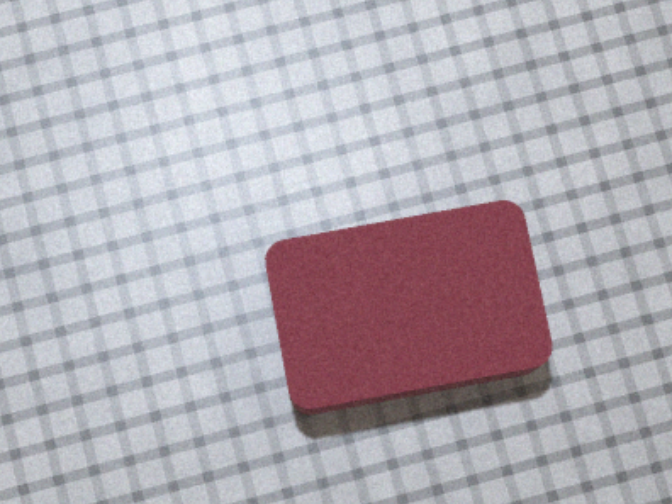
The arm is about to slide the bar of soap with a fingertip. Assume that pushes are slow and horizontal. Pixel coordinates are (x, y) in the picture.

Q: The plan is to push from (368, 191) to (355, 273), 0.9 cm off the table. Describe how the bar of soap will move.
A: It slides, and turns counterclockwise by about 20° (seen from above).
